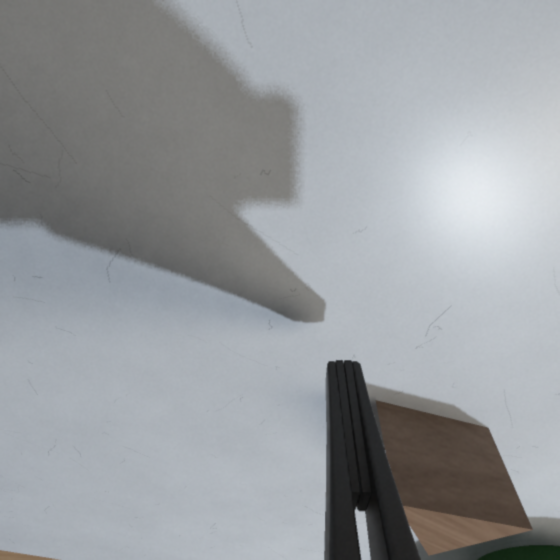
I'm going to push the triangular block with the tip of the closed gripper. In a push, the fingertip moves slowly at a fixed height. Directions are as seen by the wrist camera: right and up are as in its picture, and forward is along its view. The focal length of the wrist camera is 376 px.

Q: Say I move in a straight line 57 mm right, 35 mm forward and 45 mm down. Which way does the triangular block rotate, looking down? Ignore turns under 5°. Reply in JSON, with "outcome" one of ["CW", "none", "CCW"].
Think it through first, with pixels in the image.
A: The push goes from (342, 369) to (478, 468).
In the image, it goes mostly right.
The center of mass is at (436, 476). Projected to the push's height, it's at (434, 469).
The push's line passes above the center of mass.
Pushing right, above the center of mass, turns it clockwise.
Answer: {"outcome": "CW"}
